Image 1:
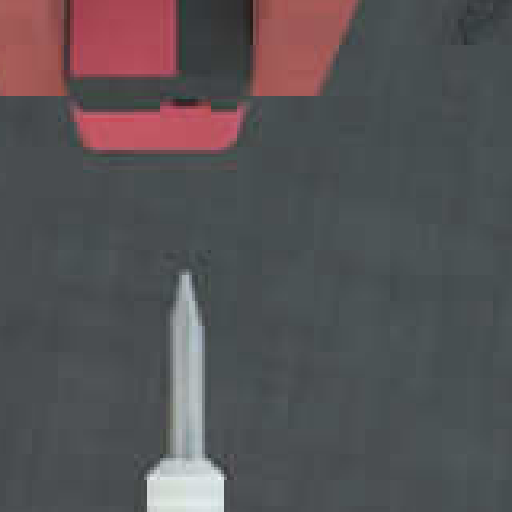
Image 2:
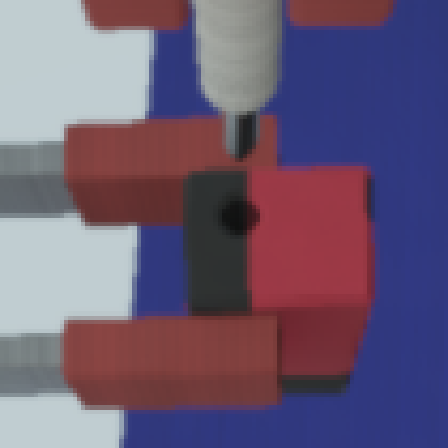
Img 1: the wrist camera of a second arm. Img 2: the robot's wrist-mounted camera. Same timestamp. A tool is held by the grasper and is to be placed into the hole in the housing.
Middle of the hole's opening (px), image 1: [185, 109]
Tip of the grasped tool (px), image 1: [185, 272]
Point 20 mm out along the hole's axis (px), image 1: [185, 264]
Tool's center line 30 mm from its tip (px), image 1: [185, 502]
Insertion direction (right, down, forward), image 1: [0.00, -1.00, -0.04]
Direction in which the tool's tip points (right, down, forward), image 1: [0.00, -1.00, -0.03]
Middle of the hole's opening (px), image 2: [240, 213]
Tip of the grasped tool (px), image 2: [240, 160]
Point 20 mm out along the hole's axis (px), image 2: [240, 163]
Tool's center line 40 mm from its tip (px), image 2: [238, 20]
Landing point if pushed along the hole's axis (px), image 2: [241, 213]
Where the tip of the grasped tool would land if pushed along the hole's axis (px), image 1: [185, 109]

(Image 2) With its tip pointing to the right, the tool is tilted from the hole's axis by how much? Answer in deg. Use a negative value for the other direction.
0

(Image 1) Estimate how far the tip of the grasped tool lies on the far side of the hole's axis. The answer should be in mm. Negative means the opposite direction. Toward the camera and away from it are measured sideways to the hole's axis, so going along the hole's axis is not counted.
0.0
